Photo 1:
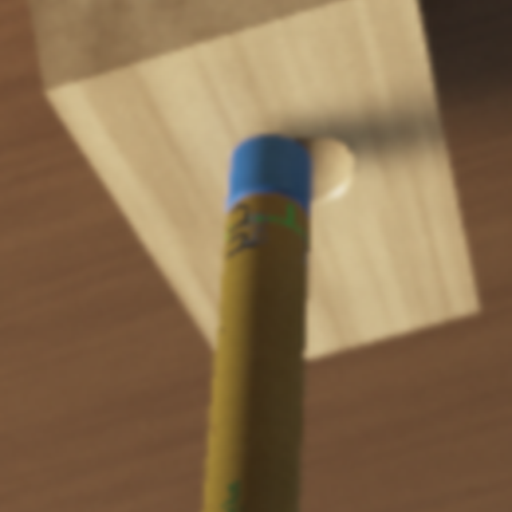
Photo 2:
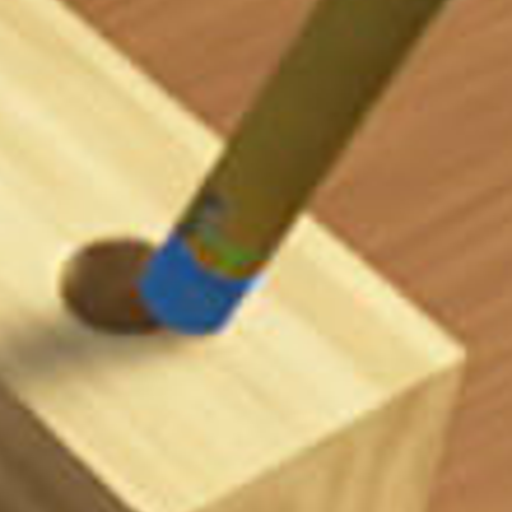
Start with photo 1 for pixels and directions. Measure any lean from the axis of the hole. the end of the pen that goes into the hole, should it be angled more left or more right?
left
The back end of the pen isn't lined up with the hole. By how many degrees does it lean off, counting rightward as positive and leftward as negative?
-12°
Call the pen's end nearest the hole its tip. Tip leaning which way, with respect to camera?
Away from the camera.
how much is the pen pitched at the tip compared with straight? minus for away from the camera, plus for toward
-11°
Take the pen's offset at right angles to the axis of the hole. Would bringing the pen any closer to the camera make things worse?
Yes
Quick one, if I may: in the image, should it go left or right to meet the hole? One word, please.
right
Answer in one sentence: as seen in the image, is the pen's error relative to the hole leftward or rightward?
Its error is leftward.
